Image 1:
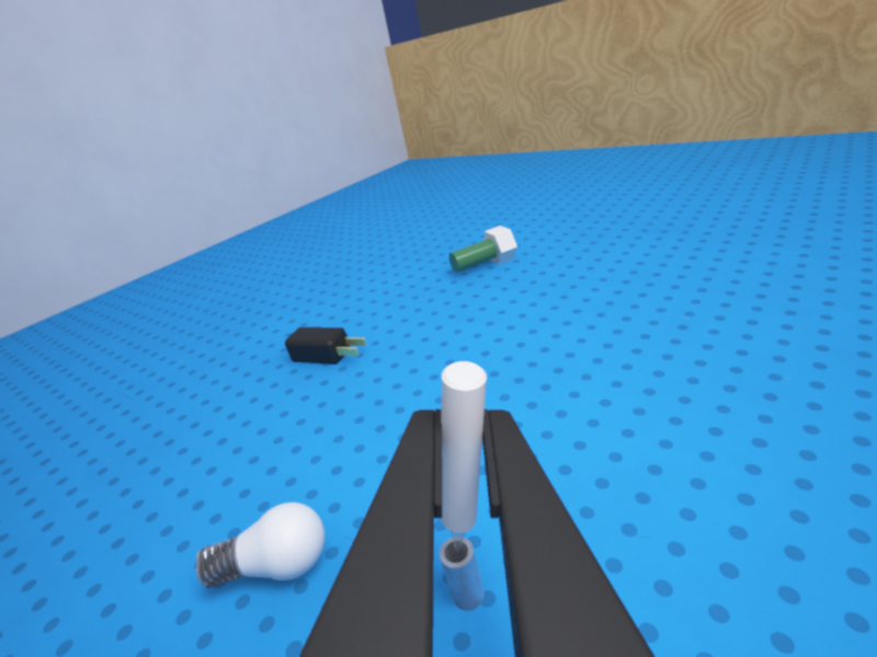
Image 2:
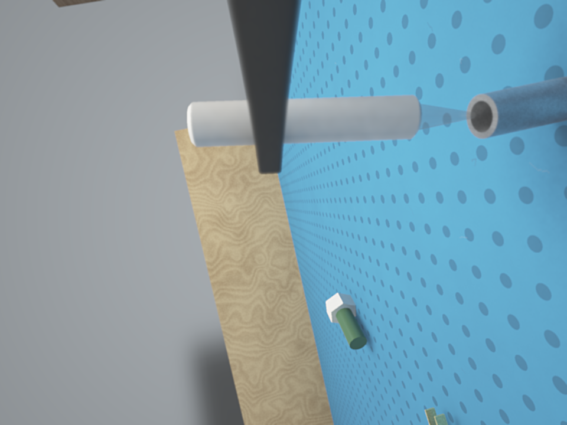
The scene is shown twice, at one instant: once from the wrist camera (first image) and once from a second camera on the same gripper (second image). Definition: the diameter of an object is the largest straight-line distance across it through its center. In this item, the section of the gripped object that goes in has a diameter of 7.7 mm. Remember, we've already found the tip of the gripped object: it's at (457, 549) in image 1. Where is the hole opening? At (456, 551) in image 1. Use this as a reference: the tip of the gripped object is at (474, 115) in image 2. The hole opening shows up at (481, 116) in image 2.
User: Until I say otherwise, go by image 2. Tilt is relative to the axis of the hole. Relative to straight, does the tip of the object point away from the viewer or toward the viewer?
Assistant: toward

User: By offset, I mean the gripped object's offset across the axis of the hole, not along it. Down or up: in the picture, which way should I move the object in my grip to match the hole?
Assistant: down

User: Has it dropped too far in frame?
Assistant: No

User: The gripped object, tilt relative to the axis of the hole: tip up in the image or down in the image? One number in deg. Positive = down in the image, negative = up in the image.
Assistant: 10

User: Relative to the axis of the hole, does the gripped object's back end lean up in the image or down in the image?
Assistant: up

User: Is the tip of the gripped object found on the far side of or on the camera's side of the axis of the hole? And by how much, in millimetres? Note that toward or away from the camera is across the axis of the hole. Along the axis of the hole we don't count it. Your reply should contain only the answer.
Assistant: far side, 0.3 mm

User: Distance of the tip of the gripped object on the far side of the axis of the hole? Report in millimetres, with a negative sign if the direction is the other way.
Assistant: 0.3

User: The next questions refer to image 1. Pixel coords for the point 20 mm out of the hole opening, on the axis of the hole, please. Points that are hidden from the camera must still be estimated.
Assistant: (446, 515)

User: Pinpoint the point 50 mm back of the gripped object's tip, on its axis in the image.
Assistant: (461, 451)

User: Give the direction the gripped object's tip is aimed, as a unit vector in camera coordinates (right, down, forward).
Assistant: [0.00, 0.84, 0.54]

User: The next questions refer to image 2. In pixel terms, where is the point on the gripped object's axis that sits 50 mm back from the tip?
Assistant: (299, 121)

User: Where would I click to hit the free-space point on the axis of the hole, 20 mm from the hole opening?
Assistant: (416, 130)

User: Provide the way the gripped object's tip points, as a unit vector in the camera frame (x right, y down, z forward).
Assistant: [1.00, -0.04, 0.03]

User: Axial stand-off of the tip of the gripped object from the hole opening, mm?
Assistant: 1.9 mm

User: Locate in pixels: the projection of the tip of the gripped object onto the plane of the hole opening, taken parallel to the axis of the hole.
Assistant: (480, 113)

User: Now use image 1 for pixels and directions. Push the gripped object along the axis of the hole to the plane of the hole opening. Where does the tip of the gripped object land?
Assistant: (458, 552)

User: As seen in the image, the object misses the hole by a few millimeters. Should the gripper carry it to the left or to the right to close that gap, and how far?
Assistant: To the left, 0.7 mm

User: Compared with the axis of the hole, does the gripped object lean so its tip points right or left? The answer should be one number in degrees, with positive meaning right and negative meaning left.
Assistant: -10
